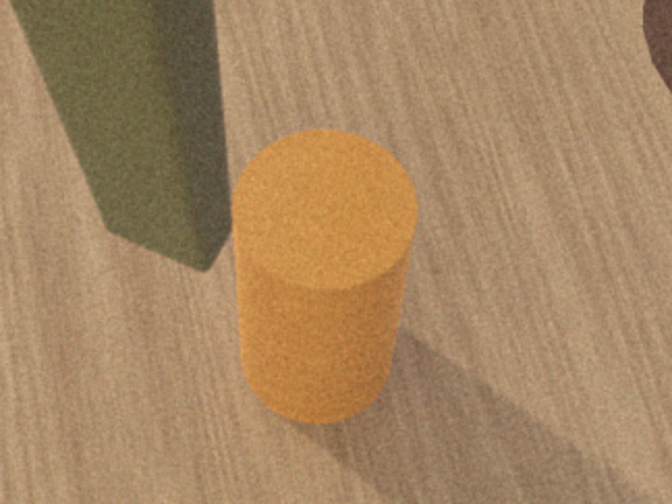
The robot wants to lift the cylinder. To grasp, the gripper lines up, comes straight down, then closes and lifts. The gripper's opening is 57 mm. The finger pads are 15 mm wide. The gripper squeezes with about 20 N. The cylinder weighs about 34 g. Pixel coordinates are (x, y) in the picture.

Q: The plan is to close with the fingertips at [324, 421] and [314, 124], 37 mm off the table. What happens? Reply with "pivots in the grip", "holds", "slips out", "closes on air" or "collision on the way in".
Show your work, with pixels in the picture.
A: Way in: clear.
The fingers overlap it by 20 mm from their tips.
Width at the pads: 28 mm
Once gripped, the pads press on it head-on.
Weight: about 34 g
Center of mass: [319, 287], 0 mm horizontally from the middle of where it's gripped
The pads can hold that.
Answer: holds
